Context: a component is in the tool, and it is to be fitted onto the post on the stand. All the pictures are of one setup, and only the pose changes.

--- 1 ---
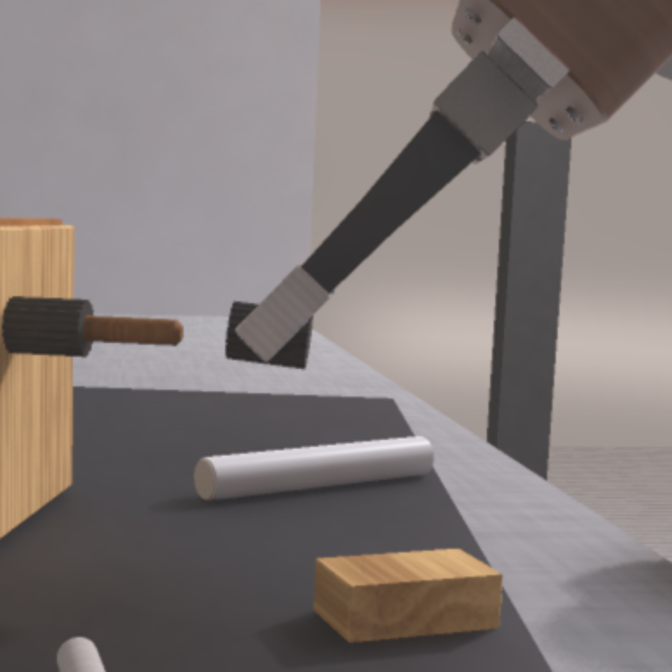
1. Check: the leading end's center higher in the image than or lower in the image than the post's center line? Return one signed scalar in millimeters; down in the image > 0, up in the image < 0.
-1.5
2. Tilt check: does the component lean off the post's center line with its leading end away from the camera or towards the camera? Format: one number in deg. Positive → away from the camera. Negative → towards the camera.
-2
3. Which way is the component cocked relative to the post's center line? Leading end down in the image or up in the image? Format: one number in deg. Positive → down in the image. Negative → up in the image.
-5

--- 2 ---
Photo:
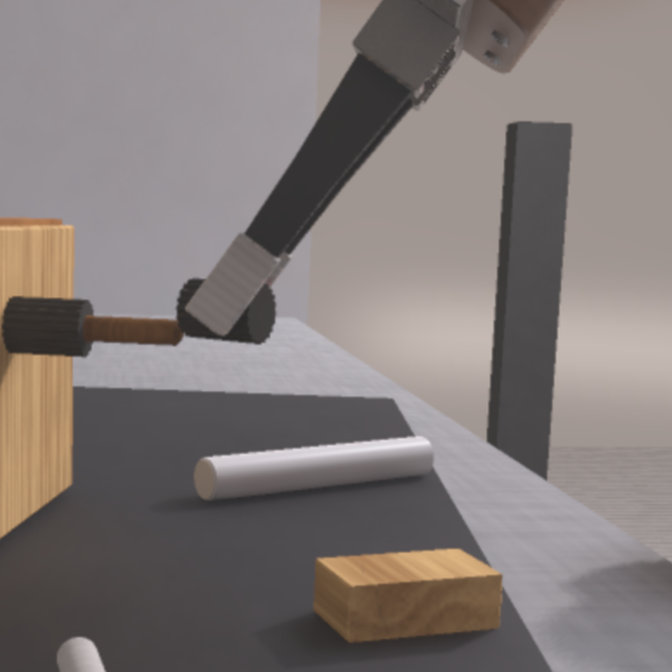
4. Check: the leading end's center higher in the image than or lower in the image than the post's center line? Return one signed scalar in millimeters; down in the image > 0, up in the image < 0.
-7.2
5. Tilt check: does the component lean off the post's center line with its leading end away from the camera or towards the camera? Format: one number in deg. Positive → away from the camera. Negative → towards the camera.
+20
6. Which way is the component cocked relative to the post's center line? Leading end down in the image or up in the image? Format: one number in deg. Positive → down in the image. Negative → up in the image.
-2

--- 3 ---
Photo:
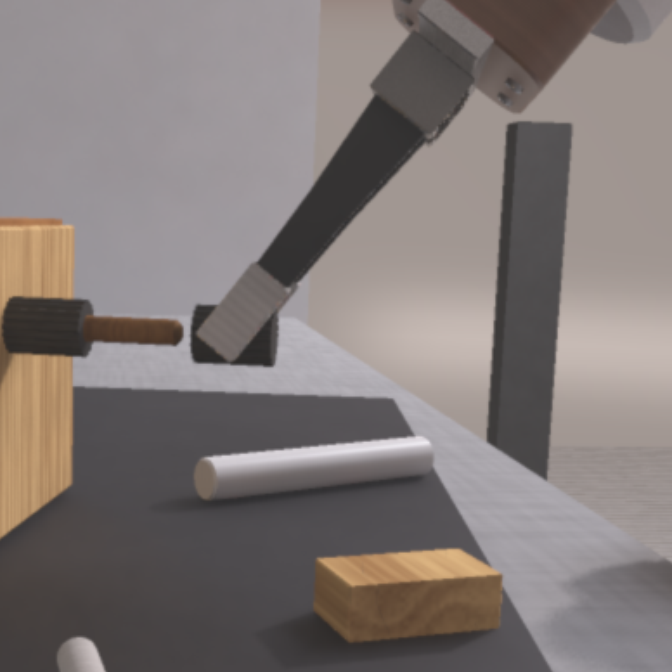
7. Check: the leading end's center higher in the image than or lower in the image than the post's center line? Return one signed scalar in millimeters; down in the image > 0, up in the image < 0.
0.0
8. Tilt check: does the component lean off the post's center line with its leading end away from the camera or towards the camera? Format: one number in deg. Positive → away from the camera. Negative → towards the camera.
0
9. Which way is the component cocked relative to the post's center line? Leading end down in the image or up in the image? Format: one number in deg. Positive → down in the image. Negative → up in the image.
0

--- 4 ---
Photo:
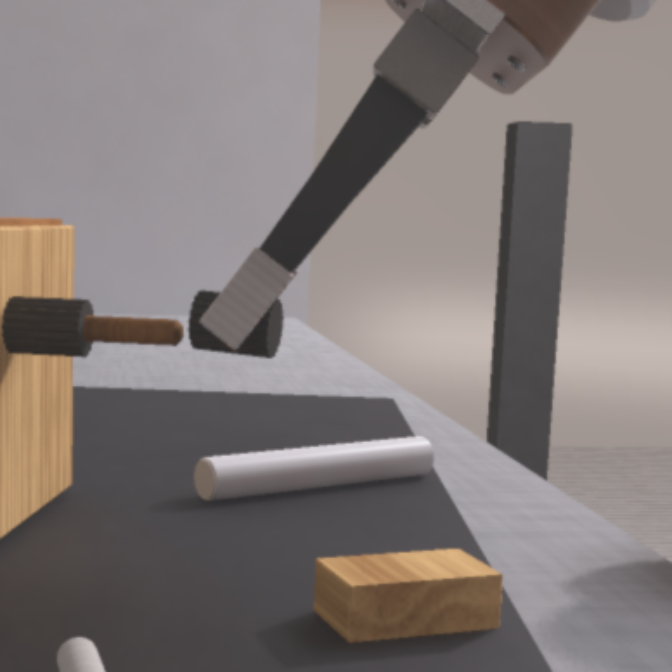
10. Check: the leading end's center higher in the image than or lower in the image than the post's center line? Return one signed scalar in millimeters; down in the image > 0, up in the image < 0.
-4.0
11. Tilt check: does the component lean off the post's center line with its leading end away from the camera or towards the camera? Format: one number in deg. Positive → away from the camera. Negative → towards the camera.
+8
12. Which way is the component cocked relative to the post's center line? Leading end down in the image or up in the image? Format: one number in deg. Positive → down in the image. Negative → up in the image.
-4

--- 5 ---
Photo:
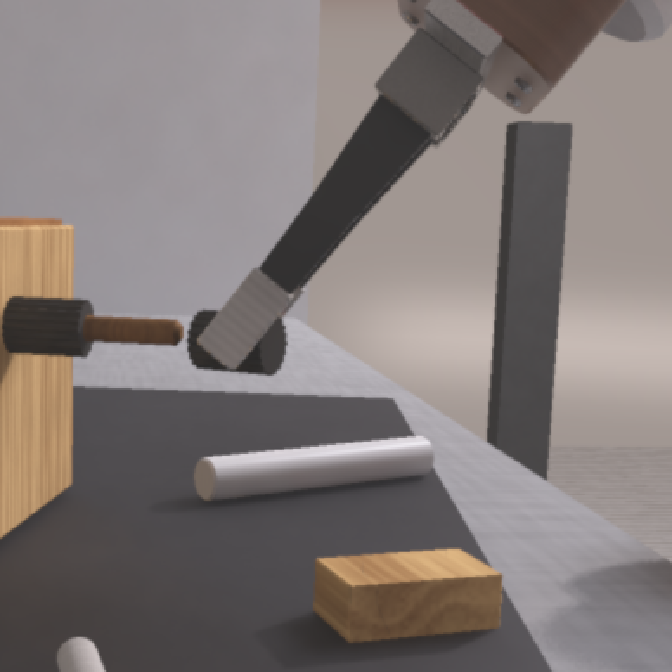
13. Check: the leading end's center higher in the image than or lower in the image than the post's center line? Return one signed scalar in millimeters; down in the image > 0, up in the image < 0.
+1.5
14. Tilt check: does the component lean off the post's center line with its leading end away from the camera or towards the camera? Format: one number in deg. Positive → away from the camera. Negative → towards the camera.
+19
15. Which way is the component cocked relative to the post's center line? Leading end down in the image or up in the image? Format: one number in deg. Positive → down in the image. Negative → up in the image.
-2

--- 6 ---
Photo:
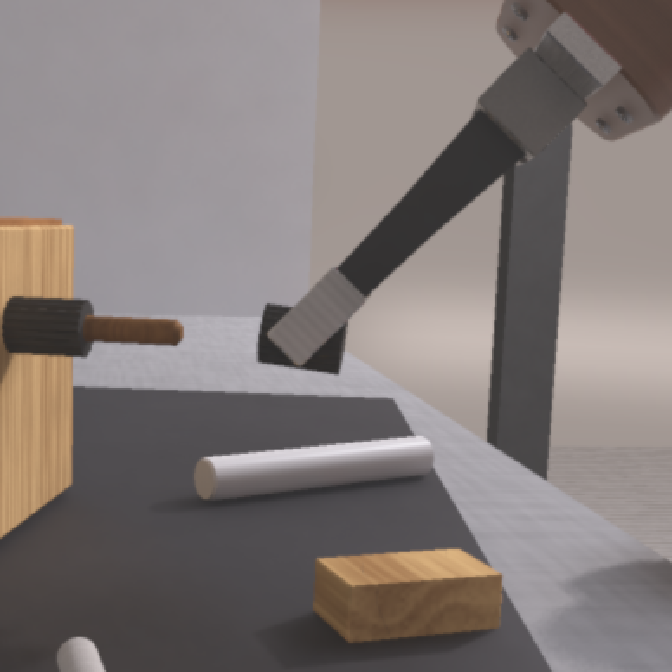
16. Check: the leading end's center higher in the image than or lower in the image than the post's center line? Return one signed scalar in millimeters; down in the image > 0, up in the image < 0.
-1.1
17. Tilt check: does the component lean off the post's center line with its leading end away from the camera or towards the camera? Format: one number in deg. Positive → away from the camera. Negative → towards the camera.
0
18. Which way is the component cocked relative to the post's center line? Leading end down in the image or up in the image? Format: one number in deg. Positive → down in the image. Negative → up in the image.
-6

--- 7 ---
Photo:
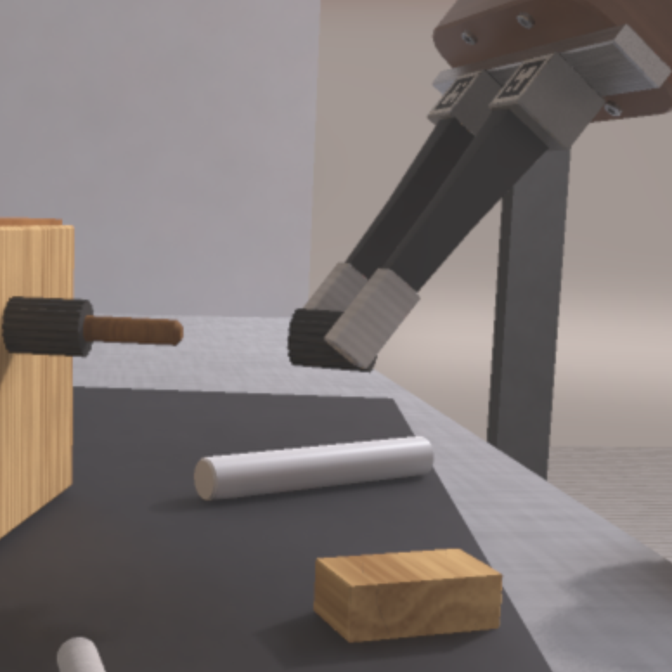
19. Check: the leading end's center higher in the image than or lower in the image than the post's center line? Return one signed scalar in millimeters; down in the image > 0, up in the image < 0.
-0.4
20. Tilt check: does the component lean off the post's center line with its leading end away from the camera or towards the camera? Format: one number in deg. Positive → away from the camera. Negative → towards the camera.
+11
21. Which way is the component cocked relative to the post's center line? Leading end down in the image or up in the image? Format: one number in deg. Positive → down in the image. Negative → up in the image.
-2

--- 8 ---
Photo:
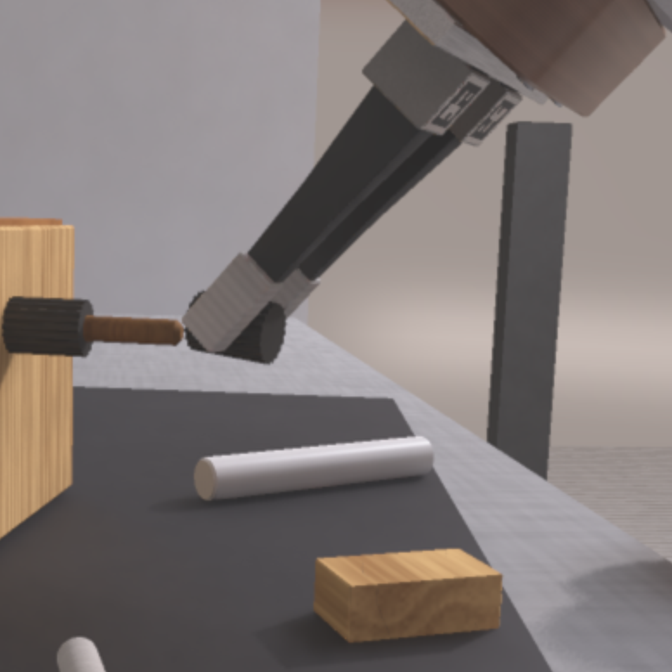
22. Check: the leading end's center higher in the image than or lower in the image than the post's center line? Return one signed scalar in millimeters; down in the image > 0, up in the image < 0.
-3.7
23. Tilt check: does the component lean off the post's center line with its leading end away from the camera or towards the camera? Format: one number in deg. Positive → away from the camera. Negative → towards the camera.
+16
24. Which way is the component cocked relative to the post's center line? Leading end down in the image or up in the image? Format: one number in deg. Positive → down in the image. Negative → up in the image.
-7
